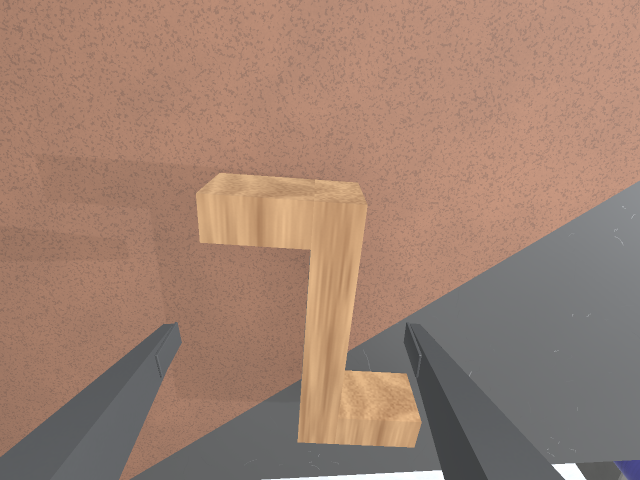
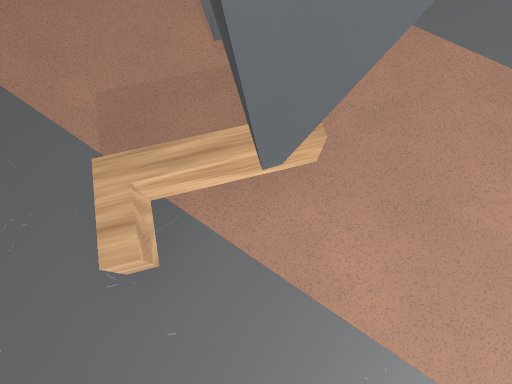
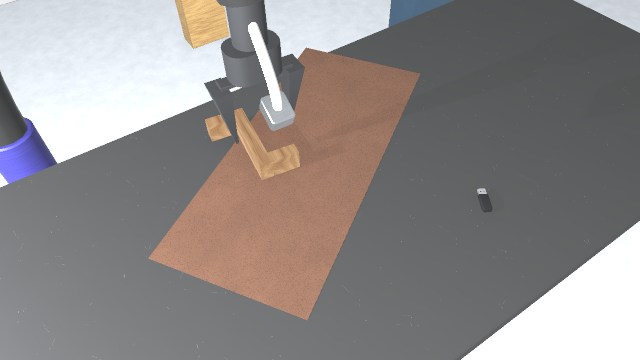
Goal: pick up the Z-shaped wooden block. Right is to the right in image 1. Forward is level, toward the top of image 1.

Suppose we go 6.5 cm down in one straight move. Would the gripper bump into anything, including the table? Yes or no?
Yes
